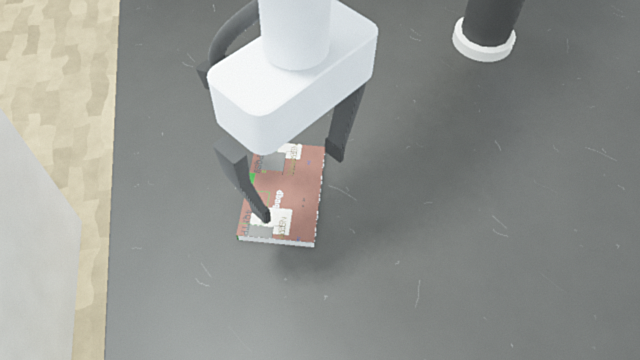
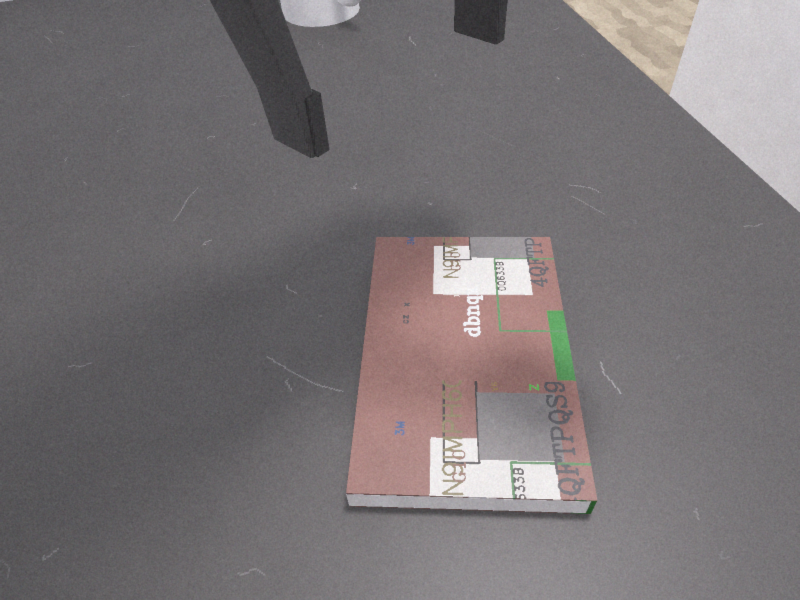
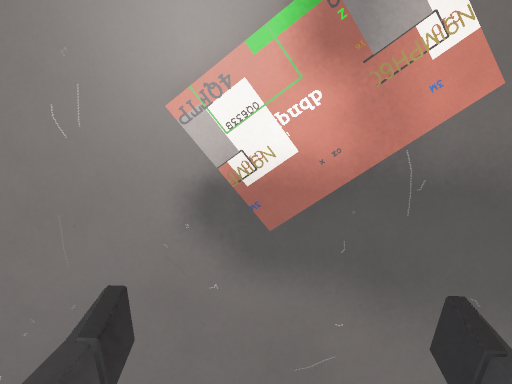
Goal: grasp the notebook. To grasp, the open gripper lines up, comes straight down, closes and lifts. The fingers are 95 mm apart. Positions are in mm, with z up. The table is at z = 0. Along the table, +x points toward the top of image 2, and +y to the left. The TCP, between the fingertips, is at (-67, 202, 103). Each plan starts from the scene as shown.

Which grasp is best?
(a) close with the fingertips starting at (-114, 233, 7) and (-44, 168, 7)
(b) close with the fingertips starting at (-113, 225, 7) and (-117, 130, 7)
(b)

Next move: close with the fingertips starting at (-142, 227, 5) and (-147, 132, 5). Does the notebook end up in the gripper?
Yes

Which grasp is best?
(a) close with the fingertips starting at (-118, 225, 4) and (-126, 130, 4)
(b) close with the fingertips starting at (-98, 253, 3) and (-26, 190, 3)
(a)

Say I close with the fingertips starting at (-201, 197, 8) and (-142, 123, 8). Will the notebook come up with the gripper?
No.

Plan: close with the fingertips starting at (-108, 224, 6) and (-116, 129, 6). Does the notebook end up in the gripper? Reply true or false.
true

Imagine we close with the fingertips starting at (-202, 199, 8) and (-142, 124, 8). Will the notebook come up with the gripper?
No.

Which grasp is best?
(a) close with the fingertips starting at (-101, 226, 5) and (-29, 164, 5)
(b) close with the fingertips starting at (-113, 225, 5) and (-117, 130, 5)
(b)

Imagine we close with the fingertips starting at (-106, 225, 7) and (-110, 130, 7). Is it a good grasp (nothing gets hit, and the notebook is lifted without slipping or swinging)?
Yes.
